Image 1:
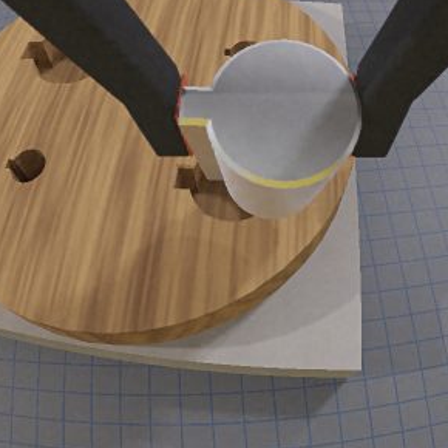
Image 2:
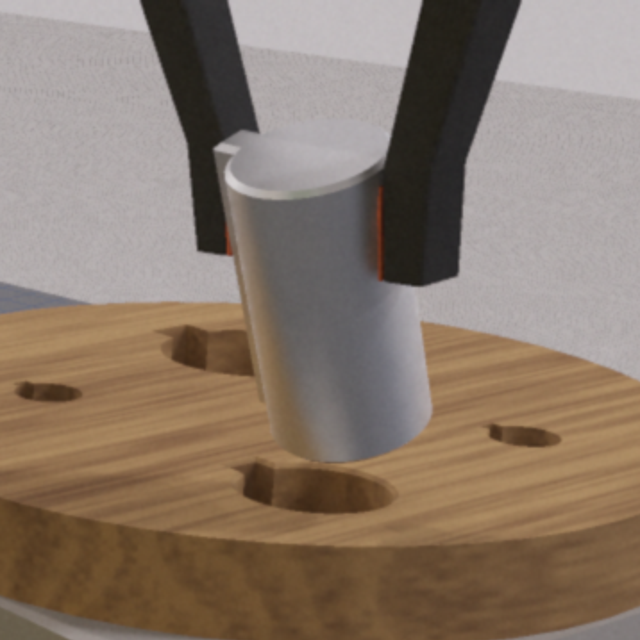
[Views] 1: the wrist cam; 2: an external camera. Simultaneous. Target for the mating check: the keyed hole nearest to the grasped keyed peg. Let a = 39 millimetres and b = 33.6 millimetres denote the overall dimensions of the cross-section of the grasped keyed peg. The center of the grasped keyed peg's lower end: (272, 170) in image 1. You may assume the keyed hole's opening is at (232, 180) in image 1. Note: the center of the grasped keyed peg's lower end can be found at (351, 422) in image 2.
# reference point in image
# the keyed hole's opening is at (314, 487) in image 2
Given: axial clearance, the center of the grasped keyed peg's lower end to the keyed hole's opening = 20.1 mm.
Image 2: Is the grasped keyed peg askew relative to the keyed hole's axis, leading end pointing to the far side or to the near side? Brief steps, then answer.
If it were straight, the grasped keyed peg would be seen about 74° from end-on
It's seen about 58° from end-on
Its top leans 74 - 58 = 16° to the near side, so its leading end points to the far side
So: far side

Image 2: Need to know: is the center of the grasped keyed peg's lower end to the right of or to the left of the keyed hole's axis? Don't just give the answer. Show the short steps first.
Leading end at (351, 422), keyed hole at (314, 487)
Gap along the axis ≈ 20.1 mm
Pushed straight in, it lands at (343, 511)
Its miss has a component of 31.2 px right
Scale that way ≈ 4.69 px/mm
Offset = 31.2 / 4.69 = 6.7 mm
So: right

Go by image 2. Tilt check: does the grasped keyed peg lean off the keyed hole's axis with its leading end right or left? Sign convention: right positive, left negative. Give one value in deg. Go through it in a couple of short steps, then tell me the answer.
Leading end at (351, 422)
50 mm back along its center line: (318, 215)
If it were straight, that would be at (373, 191)
The difference has a component of 52.4 px left
At about 5.03 px/mm, that's 52.4 / 5.03 = 10.4 mm
Its top leans asin(10.4 / 50) = 12° that way, so its leading end points right
So: 12

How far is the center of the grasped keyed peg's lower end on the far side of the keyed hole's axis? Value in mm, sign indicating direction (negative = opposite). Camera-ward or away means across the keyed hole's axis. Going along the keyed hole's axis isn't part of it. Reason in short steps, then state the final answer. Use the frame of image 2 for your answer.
Image 2: leading end at (351, 422), keyed hole at (314, 487)
Image 1: leading end at (272, 170), keyed hole at (232, 180)
Let g be the gap along the axis, d the offset away from image 2's camera, and s the offset to the right in image 2
s ≈ 6.6 mm
In image 2 it looks 14.4 mm out along the axis: 0.95 g + 0.3 d = 14.4
In image 1 it looks 2.0 mm out along the axis: 0.51 g + 0.73 d + 0.46 s = 2.0
Solving: g = 20.0 mm, d = -15.4 mm
So: -15.4

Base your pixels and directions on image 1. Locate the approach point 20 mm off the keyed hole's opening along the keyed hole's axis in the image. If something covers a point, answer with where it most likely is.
(230, 151)

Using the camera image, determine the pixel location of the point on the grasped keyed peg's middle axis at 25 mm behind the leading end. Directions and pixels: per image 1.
(276, 153)

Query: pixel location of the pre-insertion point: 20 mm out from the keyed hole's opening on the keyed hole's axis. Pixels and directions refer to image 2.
(321, 401)

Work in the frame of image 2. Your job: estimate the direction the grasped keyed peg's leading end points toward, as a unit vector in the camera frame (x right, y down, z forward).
[0.26, 0.82, 0.51]

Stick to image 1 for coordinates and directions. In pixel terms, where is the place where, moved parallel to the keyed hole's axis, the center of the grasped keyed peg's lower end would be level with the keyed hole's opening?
(271, 198)

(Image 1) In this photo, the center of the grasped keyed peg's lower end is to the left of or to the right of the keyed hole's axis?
right

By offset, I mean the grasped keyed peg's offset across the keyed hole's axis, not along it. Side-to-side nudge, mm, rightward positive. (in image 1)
-14.6 mm

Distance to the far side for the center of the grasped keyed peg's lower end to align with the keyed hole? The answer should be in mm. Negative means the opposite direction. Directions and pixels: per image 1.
8.5

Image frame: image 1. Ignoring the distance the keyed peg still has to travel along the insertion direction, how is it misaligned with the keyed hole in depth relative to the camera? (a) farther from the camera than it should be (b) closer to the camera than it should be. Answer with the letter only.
b
